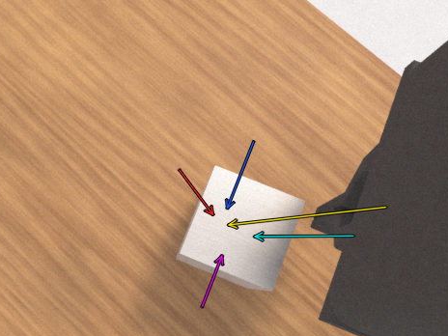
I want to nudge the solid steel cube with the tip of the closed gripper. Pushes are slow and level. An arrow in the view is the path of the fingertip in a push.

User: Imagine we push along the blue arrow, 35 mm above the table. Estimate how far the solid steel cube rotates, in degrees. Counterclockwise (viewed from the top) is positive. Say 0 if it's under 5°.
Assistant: 9

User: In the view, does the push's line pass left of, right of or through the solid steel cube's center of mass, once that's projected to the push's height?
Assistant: Left of it

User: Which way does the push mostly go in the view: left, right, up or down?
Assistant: down
